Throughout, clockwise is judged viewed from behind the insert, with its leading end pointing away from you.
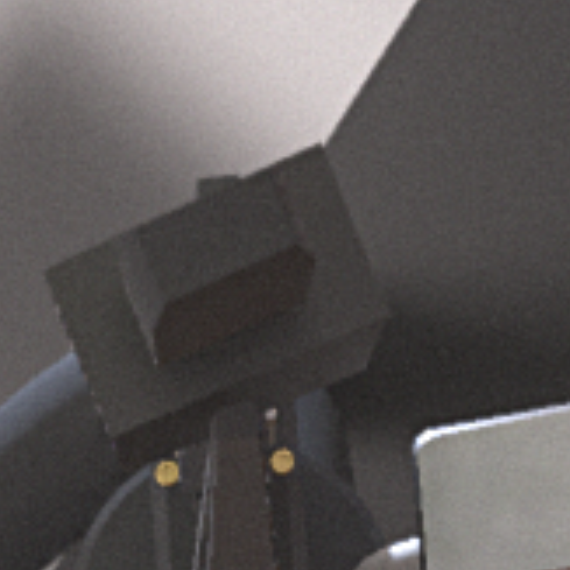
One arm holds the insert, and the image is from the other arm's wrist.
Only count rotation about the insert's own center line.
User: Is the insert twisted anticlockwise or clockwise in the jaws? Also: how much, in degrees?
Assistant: Clockwise, 18°
